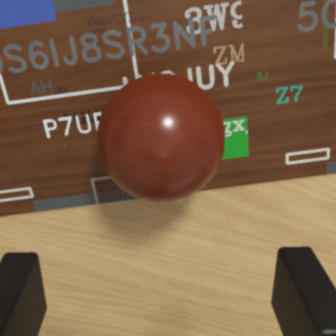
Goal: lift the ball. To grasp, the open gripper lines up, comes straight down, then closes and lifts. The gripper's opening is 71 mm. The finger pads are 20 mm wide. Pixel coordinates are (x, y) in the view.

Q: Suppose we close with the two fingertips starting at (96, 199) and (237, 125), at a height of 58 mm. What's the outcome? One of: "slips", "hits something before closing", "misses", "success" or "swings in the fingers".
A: slips
